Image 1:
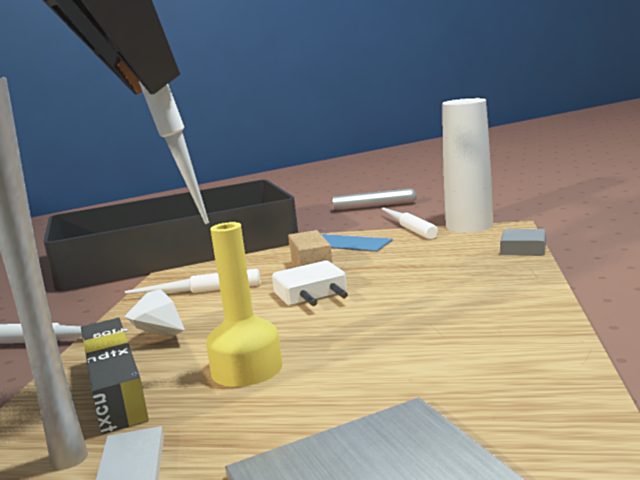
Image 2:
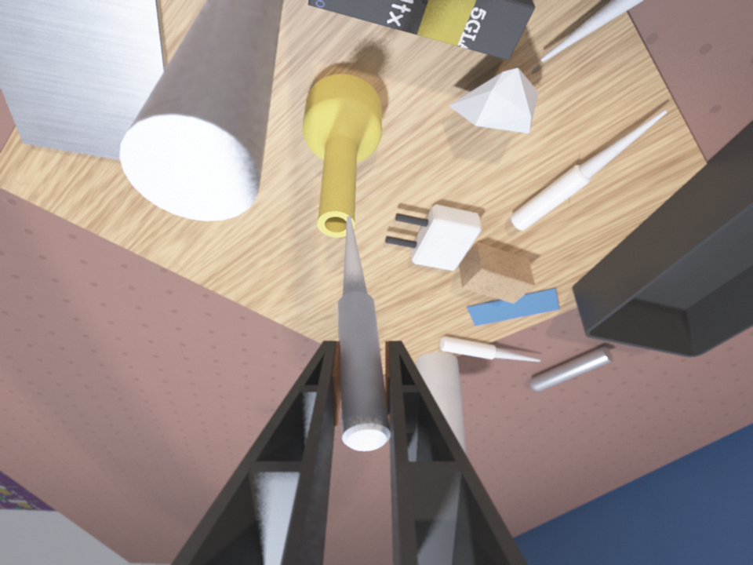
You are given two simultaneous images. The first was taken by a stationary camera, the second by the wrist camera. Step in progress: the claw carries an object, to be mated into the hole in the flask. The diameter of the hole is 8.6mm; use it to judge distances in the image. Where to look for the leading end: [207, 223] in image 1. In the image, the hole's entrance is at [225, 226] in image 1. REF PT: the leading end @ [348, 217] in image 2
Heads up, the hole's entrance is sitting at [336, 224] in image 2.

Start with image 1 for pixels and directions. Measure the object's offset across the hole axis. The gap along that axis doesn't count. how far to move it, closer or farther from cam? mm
closer, 2 mm
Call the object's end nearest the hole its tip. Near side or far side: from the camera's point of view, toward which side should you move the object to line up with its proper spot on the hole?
Near side
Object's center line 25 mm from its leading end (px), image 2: [352, 263]
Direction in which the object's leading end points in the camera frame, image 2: [-0.09, -0.68, 0.73]
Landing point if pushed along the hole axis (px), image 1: [207, 228]
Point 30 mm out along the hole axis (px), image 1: [215, 162]
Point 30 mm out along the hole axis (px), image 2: [331, 290]
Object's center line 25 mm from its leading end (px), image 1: [187, 171]
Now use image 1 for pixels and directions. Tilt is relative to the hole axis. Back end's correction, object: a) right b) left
a
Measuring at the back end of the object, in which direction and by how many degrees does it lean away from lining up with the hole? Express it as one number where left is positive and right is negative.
+11°
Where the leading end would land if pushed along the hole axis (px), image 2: [349, 212]
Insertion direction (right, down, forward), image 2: [0.00, -0.80, 0.60]
